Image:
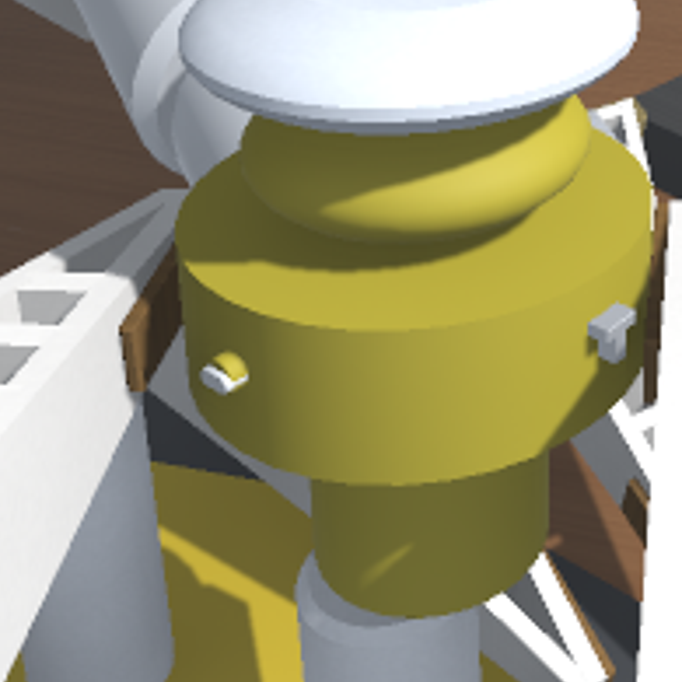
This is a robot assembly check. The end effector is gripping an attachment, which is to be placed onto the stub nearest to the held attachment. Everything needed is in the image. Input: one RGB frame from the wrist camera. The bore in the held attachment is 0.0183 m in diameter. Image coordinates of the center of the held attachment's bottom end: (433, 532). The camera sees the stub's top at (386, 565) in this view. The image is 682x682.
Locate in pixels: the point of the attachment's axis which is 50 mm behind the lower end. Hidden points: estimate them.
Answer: (416, 53)

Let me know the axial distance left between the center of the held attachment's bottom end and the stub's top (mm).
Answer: 2.0 mm

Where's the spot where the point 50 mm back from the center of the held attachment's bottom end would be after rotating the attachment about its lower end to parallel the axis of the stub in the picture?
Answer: (411, 64)

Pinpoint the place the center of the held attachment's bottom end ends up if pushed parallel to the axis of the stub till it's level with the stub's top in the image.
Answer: (434, 548)

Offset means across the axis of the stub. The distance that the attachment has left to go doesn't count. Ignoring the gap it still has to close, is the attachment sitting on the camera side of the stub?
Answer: No

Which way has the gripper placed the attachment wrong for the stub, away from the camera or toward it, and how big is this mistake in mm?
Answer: Away from the camera, 1.2 mm.

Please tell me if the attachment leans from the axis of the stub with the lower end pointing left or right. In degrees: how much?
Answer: Left, 1°

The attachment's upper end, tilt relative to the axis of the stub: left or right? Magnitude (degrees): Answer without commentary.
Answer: Right, 1°

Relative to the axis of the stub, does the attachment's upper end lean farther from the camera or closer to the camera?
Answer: Farther

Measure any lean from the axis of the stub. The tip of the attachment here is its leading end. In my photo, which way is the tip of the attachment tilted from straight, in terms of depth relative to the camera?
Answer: Toward the camera
